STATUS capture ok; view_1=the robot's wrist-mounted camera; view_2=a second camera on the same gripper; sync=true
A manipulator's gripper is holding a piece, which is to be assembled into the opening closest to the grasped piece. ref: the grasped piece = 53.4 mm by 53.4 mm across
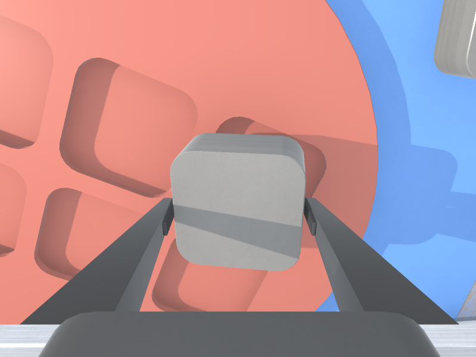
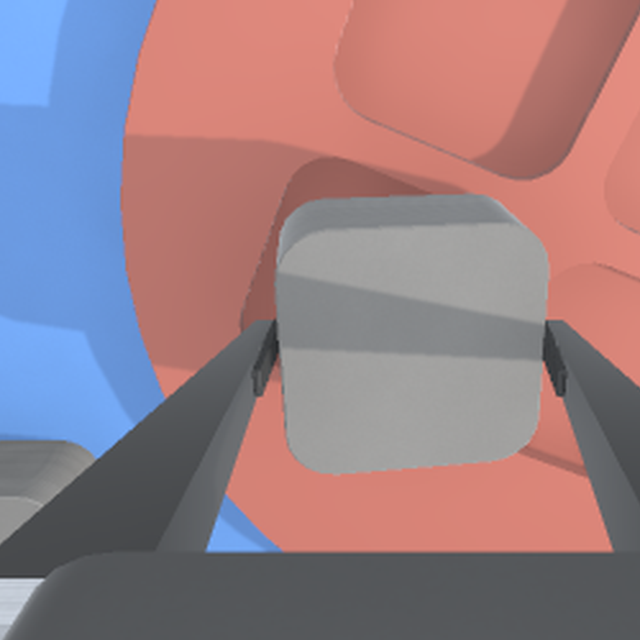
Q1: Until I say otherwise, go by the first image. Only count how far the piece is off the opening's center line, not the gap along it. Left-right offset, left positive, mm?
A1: 6.4 mm

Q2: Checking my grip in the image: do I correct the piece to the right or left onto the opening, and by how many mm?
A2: Right, 6.4 mm

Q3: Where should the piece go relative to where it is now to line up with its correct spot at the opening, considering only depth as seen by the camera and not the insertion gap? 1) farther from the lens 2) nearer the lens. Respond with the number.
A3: 1

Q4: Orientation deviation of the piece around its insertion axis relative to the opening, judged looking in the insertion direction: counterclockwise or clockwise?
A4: counterclockwise

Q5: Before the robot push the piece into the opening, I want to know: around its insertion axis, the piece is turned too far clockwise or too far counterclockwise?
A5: Too far counterclockwise

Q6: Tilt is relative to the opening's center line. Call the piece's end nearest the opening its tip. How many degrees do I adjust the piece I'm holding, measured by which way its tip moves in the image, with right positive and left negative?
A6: -8°

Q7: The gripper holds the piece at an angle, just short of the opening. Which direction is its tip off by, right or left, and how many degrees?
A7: Right, 8 degrees

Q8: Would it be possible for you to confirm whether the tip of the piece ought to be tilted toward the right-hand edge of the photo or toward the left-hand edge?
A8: It ought to be tilted toward the left-hand edge.
